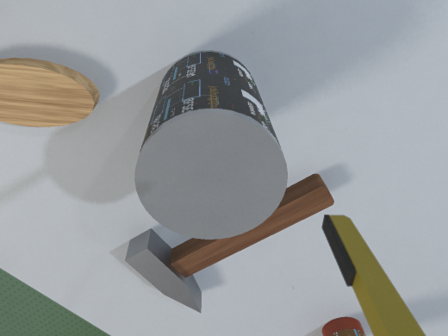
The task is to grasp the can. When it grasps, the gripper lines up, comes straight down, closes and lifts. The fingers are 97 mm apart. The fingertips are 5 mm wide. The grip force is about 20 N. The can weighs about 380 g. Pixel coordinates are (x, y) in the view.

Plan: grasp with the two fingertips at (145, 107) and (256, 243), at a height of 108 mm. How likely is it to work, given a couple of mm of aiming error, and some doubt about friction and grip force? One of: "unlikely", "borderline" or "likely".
borderline
